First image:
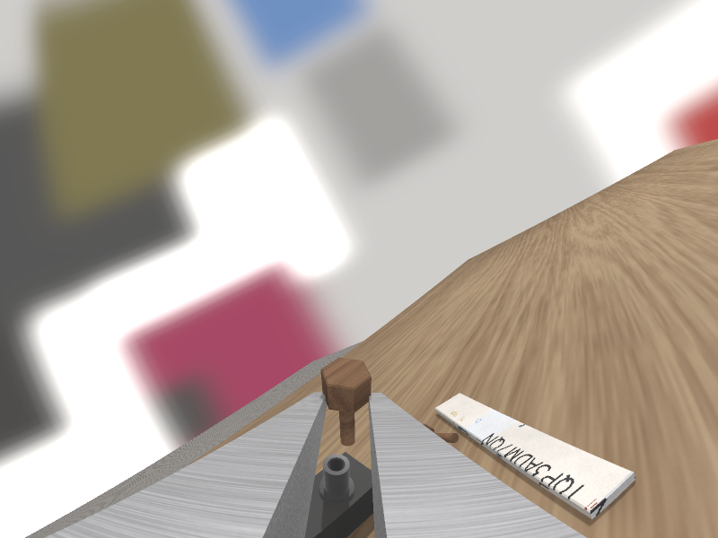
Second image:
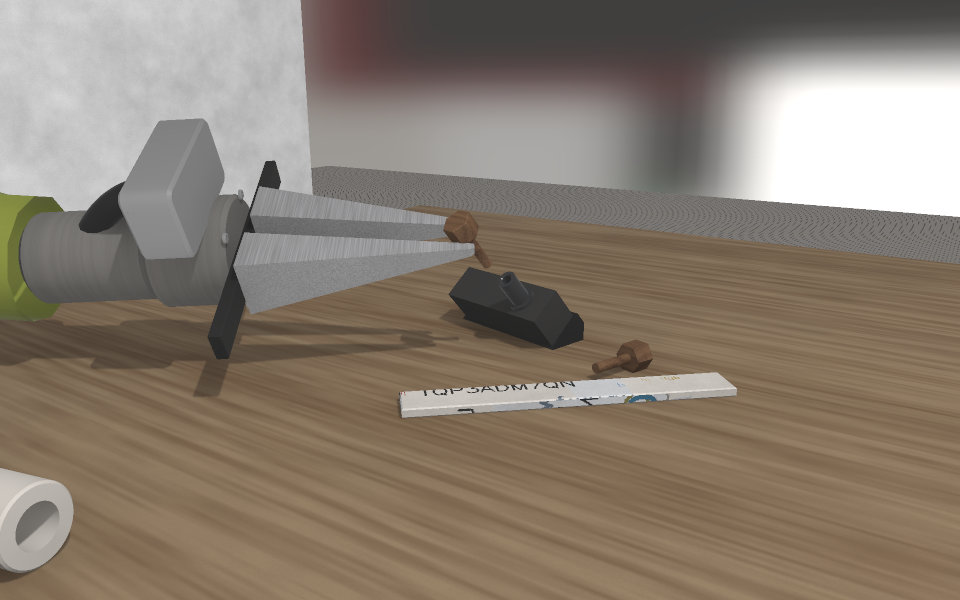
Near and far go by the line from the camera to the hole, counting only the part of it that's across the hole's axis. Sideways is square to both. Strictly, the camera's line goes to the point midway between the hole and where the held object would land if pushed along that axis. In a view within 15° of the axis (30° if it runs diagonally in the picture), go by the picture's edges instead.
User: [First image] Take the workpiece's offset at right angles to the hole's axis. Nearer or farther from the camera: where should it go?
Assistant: farther
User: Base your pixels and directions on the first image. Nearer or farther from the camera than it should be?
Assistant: nearer
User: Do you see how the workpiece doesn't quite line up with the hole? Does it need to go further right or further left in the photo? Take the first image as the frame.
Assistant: It needs to go further left.
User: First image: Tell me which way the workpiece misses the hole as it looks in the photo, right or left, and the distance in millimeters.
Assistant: Right, 4.3 millimeters
